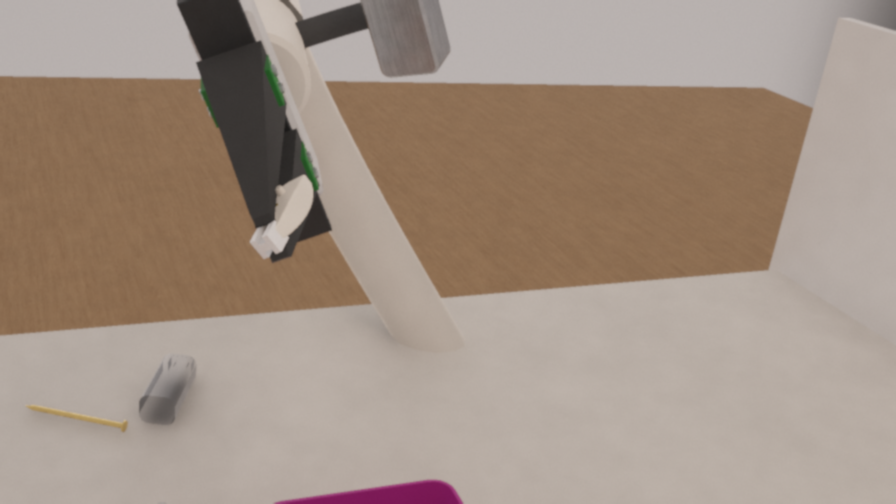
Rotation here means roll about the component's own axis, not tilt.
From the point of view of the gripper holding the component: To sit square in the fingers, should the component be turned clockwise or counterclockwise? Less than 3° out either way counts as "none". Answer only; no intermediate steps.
counterclockwise
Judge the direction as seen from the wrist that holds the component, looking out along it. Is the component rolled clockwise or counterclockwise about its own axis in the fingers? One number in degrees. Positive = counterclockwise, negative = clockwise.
-17.1
